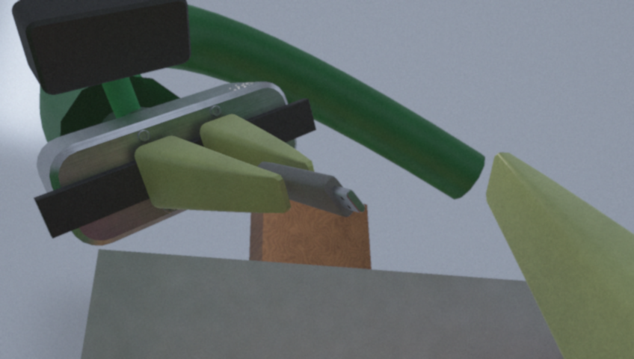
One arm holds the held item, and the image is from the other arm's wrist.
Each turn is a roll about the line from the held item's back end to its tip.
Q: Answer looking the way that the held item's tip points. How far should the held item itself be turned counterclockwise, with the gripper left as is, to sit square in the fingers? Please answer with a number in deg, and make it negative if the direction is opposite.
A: 25.2

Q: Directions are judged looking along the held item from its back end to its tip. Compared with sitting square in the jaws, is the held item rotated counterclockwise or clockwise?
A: clockwise

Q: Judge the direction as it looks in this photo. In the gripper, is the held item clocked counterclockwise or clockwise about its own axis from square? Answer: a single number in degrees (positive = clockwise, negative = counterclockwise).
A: -25.2
